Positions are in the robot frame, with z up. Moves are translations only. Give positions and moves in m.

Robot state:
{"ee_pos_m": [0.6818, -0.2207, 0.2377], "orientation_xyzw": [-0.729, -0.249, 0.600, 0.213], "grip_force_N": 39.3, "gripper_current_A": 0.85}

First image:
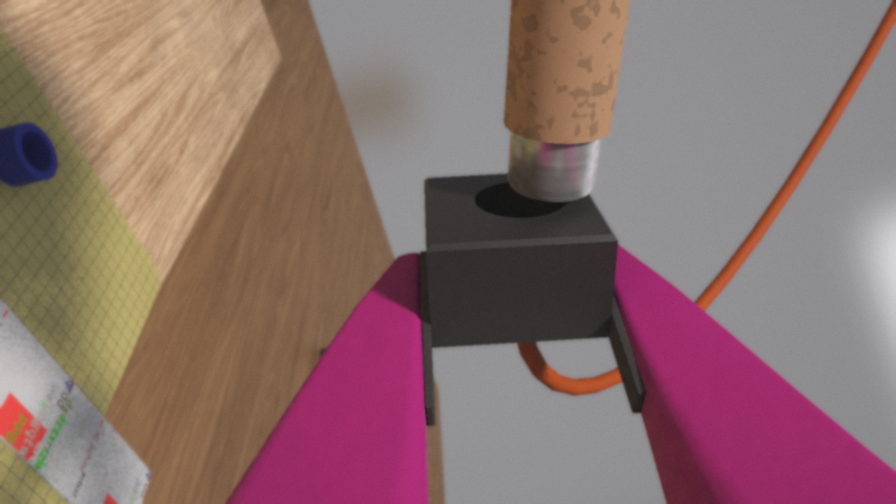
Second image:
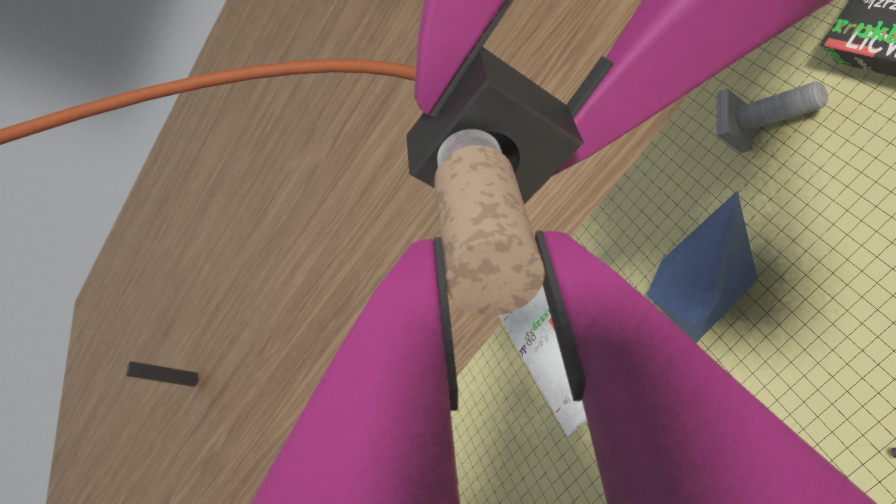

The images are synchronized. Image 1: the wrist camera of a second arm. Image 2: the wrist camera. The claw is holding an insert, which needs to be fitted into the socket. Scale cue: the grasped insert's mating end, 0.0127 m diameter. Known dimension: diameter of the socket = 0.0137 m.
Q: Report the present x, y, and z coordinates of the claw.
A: [0.6818, -0.2207, 0.2377]
